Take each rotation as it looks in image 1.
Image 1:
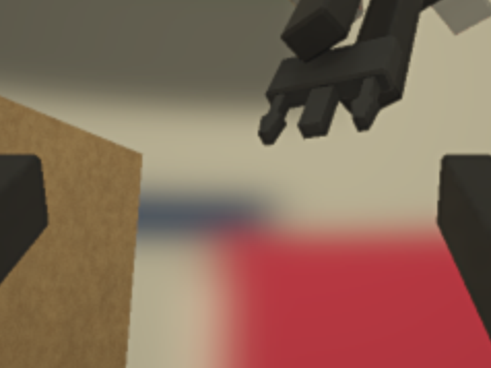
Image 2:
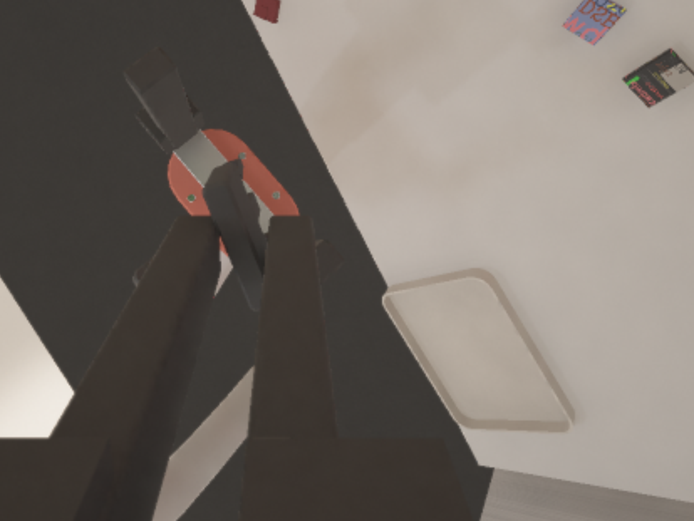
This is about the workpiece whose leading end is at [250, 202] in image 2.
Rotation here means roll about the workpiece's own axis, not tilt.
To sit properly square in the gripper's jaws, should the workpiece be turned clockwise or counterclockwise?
counterclockwise

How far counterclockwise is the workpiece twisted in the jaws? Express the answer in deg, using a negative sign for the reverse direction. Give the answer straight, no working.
-19.3
